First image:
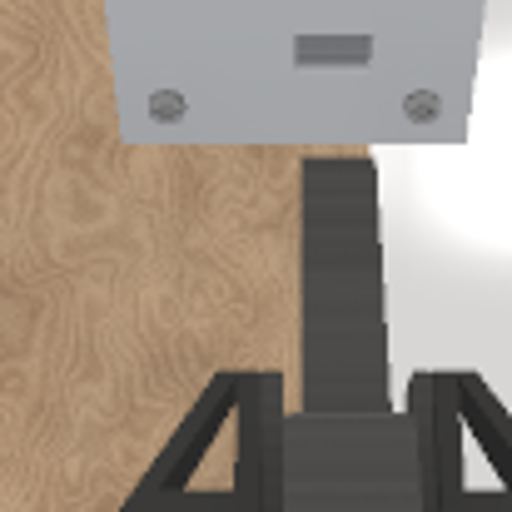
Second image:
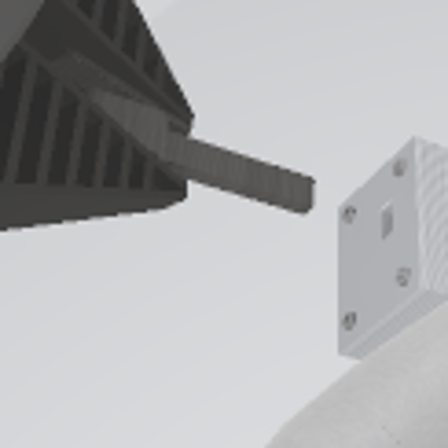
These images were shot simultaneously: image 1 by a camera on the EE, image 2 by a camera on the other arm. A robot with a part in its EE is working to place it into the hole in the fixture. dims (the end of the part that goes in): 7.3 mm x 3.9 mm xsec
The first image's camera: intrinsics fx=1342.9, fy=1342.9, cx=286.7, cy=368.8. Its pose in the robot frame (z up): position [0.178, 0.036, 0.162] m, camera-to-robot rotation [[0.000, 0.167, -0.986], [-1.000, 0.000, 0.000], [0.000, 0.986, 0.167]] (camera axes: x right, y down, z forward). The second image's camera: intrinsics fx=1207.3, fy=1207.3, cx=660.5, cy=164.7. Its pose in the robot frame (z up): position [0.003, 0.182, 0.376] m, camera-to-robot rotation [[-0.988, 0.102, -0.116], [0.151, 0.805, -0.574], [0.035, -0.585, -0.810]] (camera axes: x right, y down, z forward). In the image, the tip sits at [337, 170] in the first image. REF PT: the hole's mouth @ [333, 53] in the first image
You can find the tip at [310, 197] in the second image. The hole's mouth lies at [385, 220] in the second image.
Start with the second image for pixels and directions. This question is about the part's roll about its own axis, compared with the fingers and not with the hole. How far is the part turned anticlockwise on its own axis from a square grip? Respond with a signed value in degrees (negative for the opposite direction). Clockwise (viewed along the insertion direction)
0
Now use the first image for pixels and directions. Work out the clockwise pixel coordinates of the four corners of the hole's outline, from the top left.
[296, 36], [370, 36], [368, 70], [296, 70]
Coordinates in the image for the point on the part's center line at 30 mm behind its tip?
[345, 415]
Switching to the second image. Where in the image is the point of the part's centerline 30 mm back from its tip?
[170, 152]
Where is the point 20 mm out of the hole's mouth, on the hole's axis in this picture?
[302, 194]
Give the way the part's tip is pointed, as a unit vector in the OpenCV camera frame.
[0.73, 0.30, 0.62]
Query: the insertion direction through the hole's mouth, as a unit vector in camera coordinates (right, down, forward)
[0.73, 0.30, 0.62]
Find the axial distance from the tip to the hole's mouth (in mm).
18.2 mm
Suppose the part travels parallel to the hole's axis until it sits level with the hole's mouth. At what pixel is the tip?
[385, 220]
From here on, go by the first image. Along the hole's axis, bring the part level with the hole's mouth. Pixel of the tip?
[333, 53]
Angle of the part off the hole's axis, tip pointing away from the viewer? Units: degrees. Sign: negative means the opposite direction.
0
